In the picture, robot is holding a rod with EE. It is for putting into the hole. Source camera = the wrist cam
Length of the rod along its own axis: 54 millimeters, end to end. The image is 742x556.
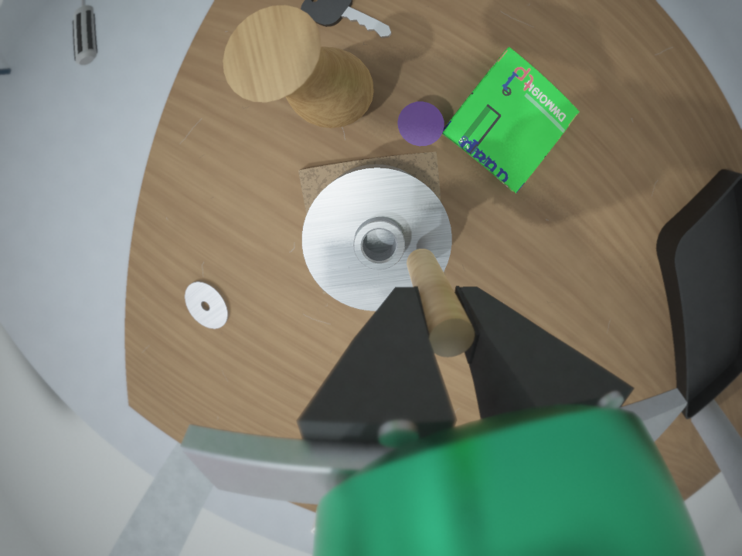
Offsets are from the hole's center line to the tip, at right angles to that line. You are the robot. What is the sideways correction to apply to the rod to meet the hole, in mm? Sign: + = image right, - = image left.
-14.8 mm
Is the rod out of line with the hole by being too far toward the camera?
No
